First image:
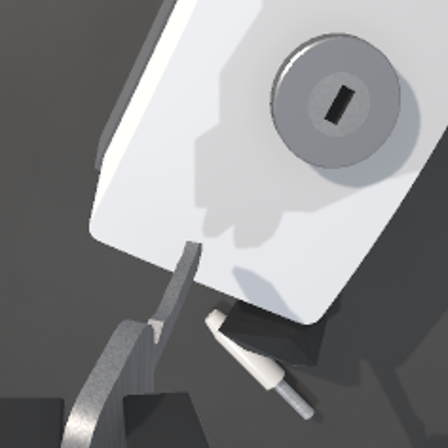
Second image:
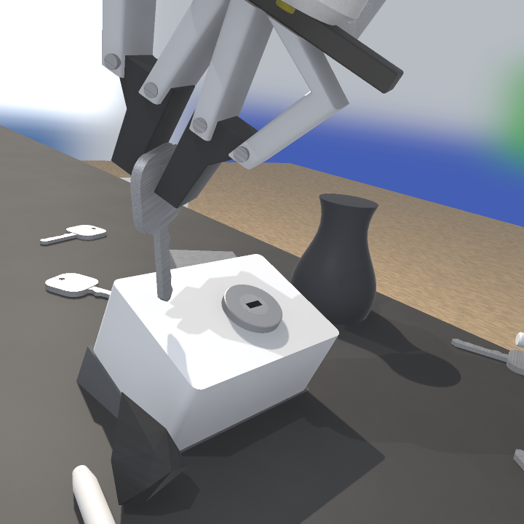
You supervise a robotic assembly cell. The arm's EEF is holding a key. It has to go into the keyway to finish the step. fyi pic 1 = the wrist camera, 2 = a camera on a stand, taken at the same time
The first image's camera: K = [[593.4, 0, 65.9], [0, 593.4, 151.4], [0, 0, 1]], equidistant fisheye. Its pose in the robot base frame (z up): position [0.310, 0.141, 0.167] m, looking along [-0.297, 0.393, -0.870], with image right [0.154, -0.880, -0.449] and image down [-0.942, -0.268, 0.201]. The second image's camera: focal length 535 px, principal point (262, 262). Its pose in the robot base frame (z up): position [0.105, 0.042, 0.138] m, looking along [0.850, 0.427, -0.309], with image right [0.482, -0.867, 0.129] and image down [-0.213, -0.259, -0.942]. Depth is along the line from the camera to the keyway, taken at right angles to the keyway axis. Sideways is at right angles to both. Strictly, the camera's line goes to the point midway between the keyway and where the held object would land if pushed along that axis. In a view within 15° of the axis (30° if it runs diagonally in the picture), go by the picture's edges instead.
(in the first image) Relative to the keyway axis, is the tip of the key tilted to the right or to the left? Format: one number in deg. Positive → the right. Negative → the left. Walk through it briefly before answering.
Tip at (195, 246)
50 mm back along its center line: (105, 438)
If it were straight, that would be at (211, 428)
The difference has a component of 107.3 px to the left
At about 6.73 px/mm, that's 107.3 / 6.73 = 15.9 mm
Its tail end leans asin(15.9 / 50) = 19° that way, so its tip points to the right
Answer: +19
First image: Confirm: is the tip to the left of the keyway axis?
Yes
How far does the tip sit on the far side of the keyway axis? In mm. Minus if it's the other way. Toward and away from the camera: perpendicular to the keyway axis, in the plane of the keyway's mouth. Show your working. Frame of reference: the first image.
The first image: tip at (195, 246), keyway at (339, 105)
The second image: tip at (165, 299), keyway at (254, 304)
Let g be the gap along the axis, d the offset away from the first image's camera, and s the offset to the right in the first image
s ≈ -38.0 mm
In the first image it looks 0.1 mm out along the axis: 0.41 g + 0.84 d + 0.35 s = 0.1
In the second image it looks -13.4 mm out along the axis: 0.82 g - 0.55 d + 0.18 s = -13.4
Solving: g = 2.0 mm, d = 15.0 mm
Answer: +15.0
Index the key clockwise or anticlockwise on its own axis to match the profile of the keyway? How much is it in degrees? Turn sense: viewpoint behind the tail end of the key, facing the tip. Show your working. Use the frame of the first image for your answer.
Across its tip, its midline runs from (189, 245) to (201, 247)
Matched to the keyway, that would run from (190, 243) to (201, 249)
So it's rolled about 25° anticlockwise
Answer: Clockwise, 25°
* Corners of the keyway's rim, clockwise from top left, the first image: (342, 84), (355, 91), (336, 125), (323, 118)
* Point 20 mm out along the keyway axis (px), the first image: (373, 140)
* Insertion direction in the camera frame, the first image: [0.14, -0.36, 0.92]
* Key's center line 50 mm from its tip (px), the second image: (159, 180)
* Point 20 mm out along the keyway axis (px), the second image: (271, 268)
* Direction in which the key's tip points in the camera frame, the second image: [-0.05, 0.84, 0.54]
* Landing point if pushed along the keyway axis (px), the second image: (164, 303)
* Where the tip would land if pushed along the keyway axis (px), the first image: (195, 241)
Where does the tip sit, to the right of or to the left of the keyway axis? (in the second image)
Left
